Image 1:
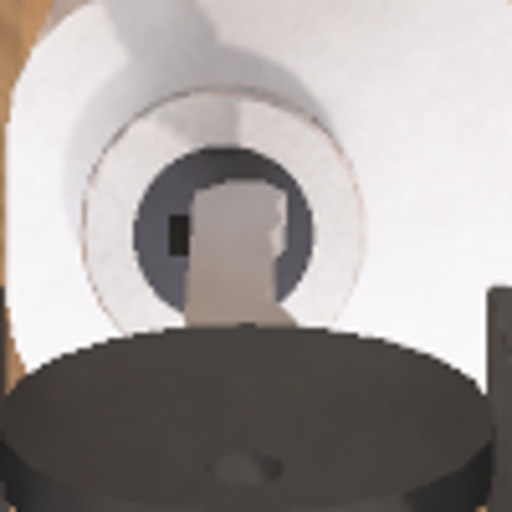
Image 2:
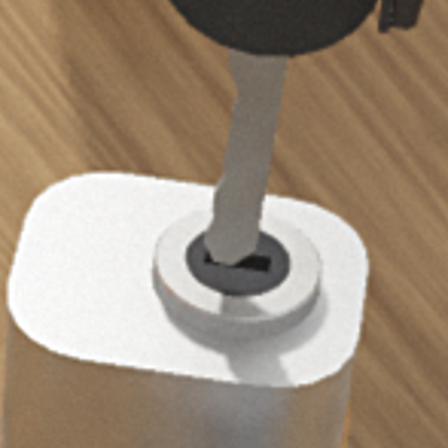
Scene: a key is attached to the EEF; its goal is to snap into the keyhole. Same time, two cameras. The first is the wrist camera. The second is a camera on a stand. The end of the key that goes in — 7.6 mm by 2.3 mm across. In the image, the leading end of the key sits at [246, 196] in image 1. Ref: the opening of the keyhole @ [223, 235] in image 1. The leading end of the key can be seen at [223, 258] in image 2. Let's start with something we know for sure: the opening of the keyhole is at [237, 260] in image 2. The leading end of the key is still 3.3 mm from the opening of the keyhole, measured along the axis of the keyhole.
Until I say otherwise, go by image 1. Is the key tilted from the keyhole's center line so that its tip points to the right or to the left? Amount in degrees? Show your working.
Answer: Tip at [246, 196]
50 mm back along its center line: [246, 470]
If it were straight, that would be at [270, 392]
The difference has a component of 23.7 px to the left
At about 18.93 px/mm, that's 23.7 / 18.93 = 1.3 mm
Its rear end leans asin(1.3 / 50) = 1° that way, so its tip points to the right
Answer: Right, 1°
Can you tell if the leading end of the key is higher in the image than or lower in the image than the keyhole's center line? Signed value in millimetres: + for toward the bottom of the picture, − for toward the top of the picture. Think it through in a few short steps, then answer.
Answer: Tip at [246, 196], keyhole at [223, 235]
Gap along the axis ≈ 3.3 mm
Pushed straight in, it lands at [245, 186]
Its miss has a component of 48.0 px toward the top of the picture
Scale that way ≈ 13.17 px/mm
Offset = 48.0 / 13.17 = 3.6 mm
Answer: -3.6
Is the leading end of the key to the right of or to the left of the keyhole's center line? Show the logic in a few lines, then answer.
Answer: Tip at [246, 196], keyhole at [223, 235]
Gap along the axis ≈ 3.3 mm
Pushed straight in, it lands at [245, 186]
Its miss has a component of 21.7 px to the right
Scale that way ≈ 13.32 px/mm
Offset = 21.7 / 13.32 = 1.6 mm
Answer: Right
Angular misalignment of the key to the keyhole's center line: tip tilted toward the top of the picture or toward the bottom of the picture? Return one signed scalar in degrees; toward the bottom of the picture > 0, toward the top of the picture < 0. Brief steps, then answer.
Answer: Tip at [246, 196]
50 mm back along its center line: [246, 470]
If it were straight, that would be at [270, 392]
The difference has a component of 78.8 px toward the bottom of the picture
At about 18.59 px/mm, that's 78.8 / 18.59 = 4.2 mm
Its rear end leans asin(4.2 / 50) = 5° that way, so its tip points toward the top of the picture
Answer: -5
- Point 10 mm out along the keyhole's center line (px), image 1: [226, 266]
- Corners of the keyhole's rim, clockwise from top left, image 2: [207, 247], [271, 257], [269, 273], [204, 263]
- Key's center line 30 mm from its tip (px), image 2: [254, 61]
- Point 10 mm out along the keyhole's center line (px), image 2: [245, 201]
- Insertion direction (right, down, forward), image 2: [-0.04, 0.75, 0.66]
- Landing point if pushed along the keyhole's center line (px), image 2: [221, 277]
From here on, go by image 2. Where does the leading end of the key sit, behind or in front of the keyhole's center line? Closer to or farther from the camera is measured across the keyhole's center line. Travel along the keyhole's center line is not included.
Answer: In front
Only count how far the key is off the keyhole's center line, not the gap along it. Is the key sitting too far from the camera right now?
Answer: No
